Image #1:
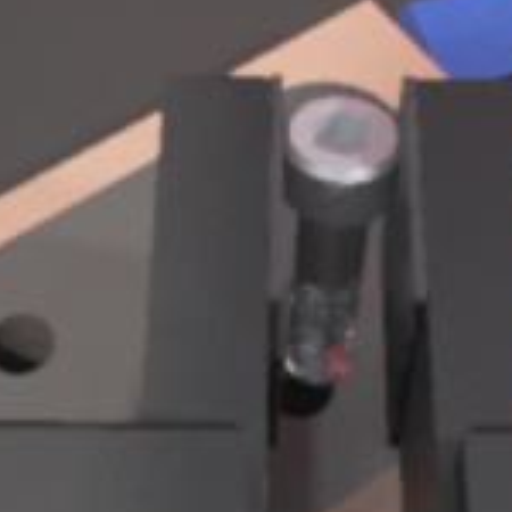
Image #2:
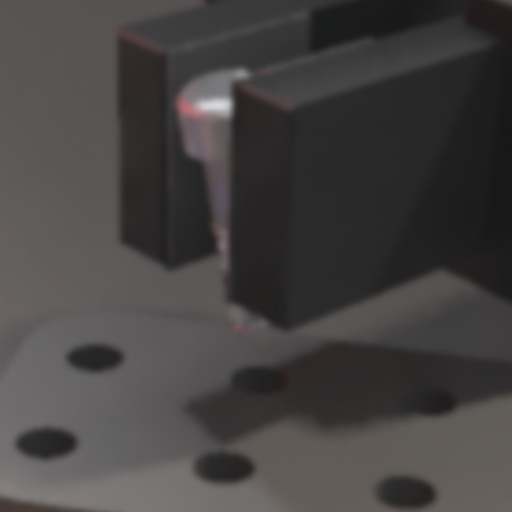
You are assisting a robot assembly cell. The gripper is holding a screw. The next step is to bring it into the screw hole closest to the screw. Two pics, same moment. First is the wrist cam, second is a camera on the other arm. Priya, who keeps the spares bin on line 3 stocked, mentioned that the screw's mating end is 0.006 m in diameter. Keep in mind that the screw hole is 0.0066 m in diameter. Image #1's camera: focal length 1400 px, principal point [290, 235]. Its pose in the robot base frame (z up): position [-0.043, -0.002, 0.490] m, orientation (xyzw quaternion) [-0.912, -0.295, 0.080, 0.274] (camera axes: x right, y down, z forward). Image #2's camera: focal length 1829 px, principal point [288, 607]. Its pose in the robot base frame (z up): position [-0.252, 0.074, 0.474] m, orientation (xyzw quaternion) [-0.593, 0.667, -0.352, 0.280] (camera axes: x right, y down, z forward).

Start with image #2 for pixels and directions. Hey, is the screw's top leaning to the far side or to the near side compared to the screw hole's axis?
Near side
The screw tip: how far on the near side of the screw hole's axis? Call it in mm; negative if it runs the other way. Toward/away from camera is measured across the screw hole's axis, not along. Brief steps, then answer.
Image #2: bottom at [256, 318], screw hole at [259, 379]
Image #1: bottom at [318, 359], screw hole at [299, 386]
Let g be the gap along the axis, d the offset away from image #2's camera, and s the offset to the right in image #2
s ≈ -0.6 mm
In image #2 it looks 6.6 mm out along the axis: 0.87 g + 0.49 d = 6.6
In image #1 it looks 2.5 mm out along the axis: 0.45 g - 0.59 d - 0.67 s = 2.5
Solving: g = 6.7 mm, d = 1.6 mm
Final answer: -1.6
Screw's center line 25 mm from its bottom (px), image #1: [340, 153]
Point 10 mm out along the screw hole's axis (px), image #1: [301, 334]
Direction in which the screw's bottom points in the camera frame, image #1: [-0.05, 0.69, 0.72]
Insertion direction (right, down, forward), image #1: [-0.02, 0.55, 0.84]
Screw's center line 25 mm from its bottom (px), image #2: [225, 109]
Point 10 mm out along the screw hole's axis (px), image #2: [262, 298]
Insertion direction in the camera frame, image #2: [-0.04, 0.80, 0.59]
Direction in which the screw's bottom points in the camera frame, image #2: [0.11, 0.74, 0.67]
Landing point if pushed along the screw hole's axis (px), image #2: [254, 372]
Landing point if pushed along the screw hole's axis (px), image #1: [316, 393]
